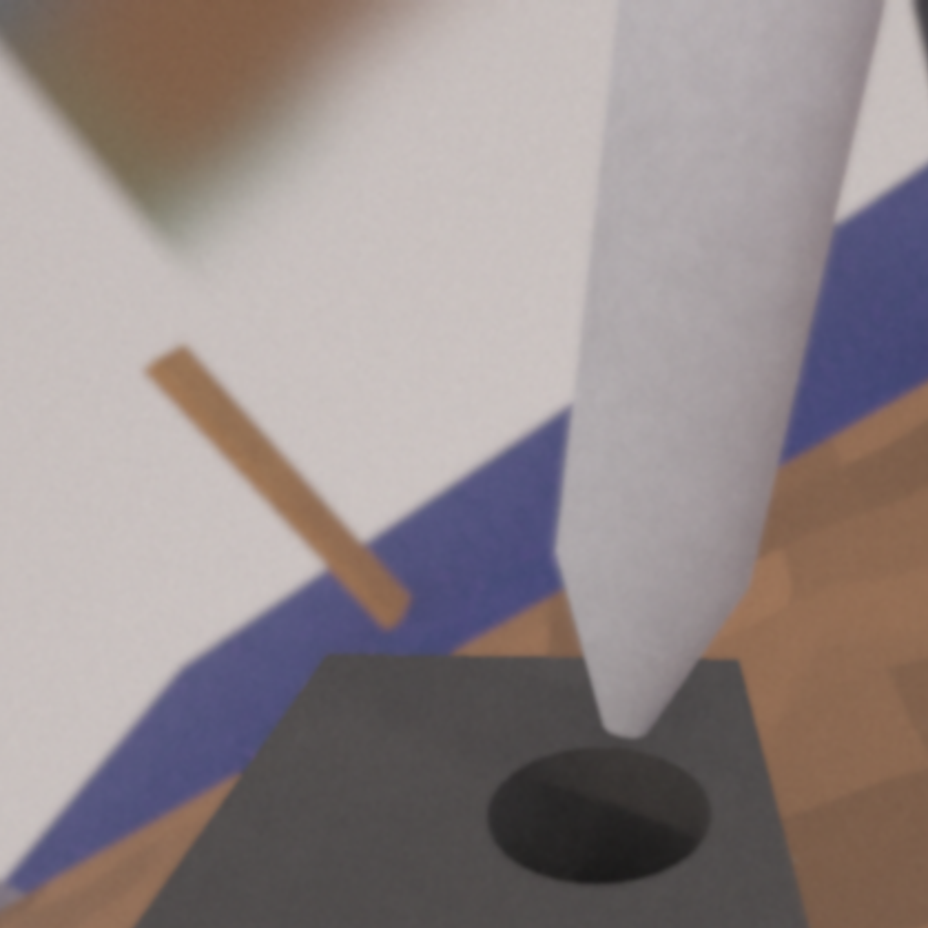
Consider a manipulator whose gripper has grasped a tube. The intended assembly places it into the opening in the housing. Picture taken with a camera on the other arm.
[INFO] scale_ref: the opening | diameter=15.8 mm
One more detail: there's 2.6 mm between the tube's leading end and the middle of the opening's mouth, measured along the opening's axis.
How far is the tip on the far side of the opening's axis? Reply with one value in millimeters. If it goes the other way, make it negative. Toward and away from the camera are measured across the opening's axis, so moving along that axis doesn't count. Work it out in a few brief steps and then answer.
Tip at (625, 727), opening at (600, 808)
Gap along the axis ≈ 2.6 mm
Pushed straight in, it lands at (625, 756)
Its miss has a component of 51.2 px away from the camera
Scale that way ≈ 7.83 px/mm
Offset = 51.2 / 7.83 = 6.5 mm
=> 6.5
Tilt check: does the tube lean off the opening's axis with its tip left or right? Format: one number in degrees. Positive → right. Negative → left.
-9
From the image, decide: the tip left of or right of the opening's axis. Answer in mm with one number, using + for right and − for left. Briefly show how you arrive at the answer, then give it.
Tip at (625, 727), opening at (600, 808)
Gap along the axis ≈ 2.6 mm
Pushed straight in, it lands at (625, 756)
Its miss has a component of 25.4 px right
Scale that way ≈ 13.47 px/mm
Offset = 25.4 / 13.47 = 1.9 mm
=> 1.9
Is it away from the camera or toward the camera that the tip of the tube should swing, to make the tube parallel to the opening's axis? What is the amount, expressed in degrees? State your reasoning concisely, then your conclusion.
If it were straight, the tube would be seen about 58° from end-on
It's seen about 68° from end-on
Its tail end leans 68 - 58 = 10° away from the camera, so its tip points toward the camera
=> away, 10°
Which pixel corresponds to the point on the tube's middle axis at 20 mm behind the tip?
(675, 438)
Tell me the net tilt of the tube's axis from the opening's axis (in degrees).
13°
